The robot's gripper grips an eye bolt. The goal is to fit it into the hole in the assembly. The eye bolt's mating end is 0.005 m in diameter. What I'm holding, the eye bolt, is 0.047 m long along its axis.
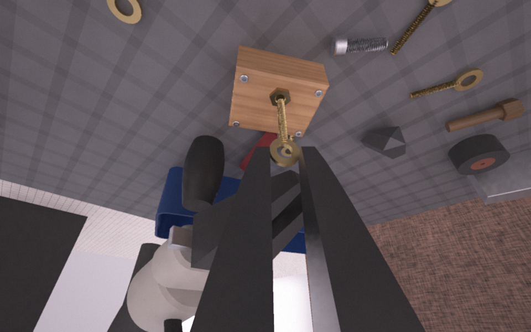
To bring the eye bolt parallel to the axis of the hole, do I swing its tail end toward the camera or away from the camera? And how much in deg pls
toward, 7.7 degrees
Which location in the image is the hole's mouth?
[280, 98]
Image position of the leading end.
[280, 101]
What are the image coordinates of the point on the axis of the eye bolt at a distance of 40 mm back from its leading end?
[284, 155]
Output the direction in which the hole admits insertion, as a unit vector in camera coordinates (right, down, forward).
[-0.01, -0.81, 0.58]
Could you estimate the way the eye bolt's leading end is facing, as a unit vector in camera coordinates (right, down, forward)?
[-0.02, -0.88, 0.47]
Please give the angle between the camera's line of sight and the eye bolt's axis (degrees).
46.2 degrees
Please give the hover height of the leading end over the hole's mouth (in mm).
4.4 mm
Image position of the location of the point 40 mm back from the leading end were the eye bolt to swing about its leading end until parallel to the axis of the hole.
[284, 149]
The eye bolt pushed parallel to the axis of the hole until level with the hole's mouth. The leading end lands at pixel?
[280, 96]
